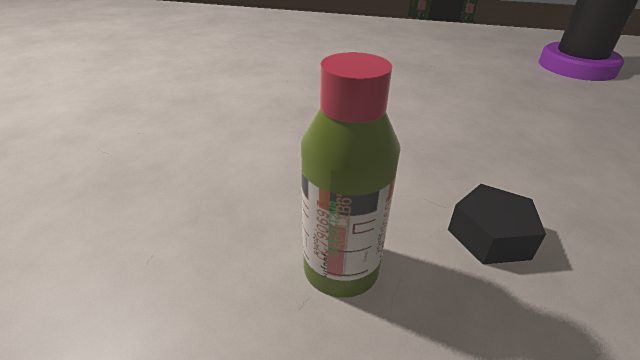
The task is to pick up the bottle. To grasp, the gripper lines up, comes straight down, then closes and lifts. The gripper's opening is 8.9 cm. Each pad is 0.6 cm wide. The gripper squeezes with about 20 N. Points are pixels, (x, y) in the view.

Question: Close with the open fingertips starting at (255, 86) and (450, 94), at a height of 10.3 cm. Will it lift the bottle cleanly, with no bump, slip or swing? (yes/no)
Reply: no
